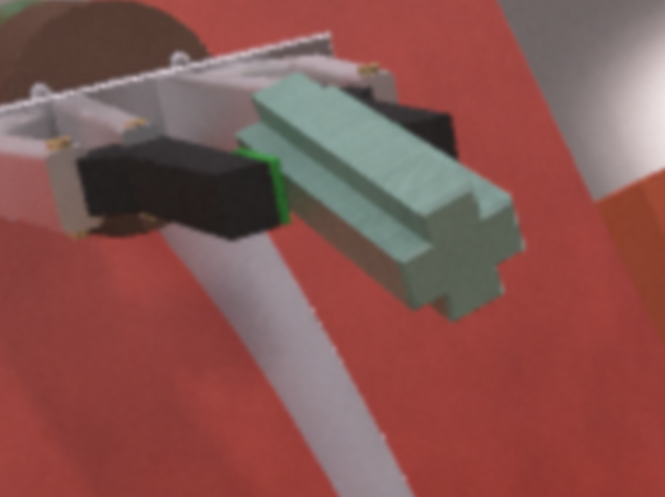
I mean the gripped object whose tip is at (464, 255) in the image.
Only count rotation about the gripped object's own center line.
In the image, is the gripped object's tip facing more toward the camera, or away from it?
toward
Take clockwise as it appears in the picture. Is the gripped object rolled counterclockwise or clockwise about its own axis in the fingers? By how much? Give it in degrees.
14.2° counterclockwise
